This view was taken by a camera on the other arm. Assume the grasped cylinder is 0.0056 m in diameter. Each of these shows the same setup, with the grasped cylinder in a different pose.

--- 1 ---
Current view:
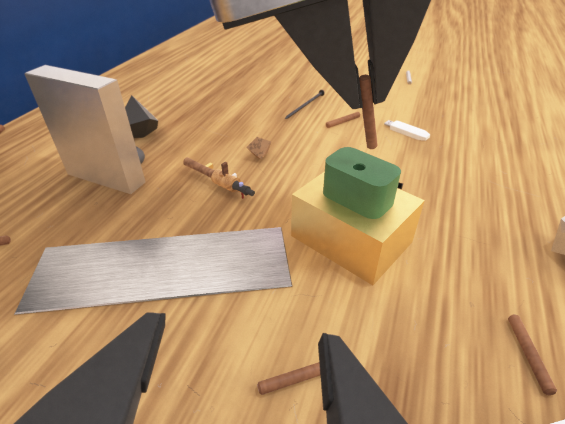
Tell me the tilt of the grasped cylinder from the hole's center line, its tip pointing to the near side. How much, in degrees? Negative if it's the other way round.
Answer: -4
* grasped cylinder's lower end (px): x=372, y=147
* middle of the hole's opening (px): x=359, y=166
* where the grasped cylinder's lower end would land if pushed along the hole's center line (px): x=369, y=163
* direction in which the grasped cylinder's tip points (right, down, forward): [0.24, 0.74, 0.63]
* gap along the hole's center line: 10.4 mm

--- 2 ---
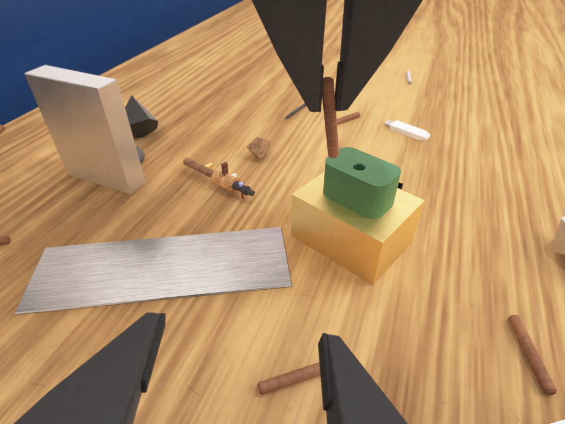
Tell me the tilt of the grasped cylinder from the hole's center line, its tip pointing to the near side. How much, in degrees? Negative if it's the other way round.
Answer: -2
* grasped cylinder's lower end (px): x=333, y=156
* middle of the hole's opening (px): x=359, y=166
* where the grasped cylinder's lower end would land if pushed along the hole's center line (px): x=331, y=180
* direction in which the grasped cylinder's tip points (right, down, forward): [0.16, 0.75, 0.64]
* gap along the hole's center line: 14.6 mm

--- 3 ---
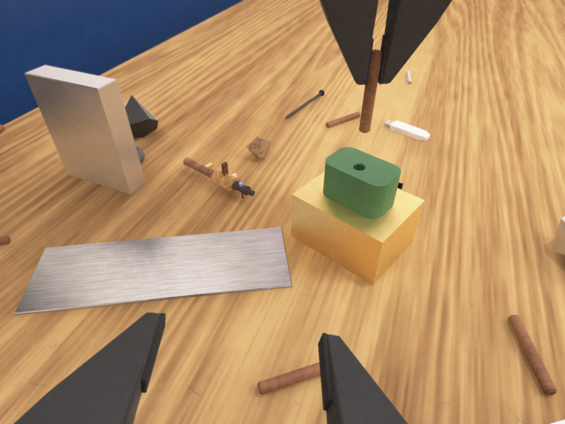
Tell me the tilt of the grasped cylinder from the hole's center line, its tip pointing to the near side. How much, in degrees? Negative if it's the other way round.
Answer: 0
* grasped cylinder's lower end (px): x=364, y=131
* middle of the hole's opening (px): x=359, y=166
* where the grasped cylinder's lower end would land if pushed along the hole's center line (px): x=359, y=166
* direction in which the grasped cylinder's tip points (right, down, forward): [0.00, 0.76, 0.65]
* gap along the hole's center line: 21.4 mm
